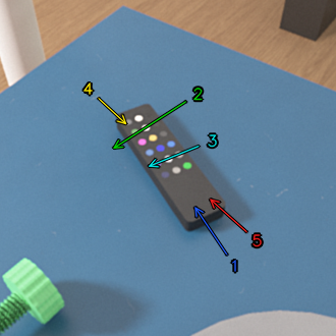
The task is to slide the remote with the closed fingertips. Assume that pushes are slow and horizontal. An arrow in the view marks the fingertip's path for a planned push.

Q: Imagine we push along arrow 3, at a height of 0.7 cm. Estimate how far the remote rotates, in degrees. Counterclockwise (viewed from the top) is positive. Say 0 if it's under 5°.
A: 27
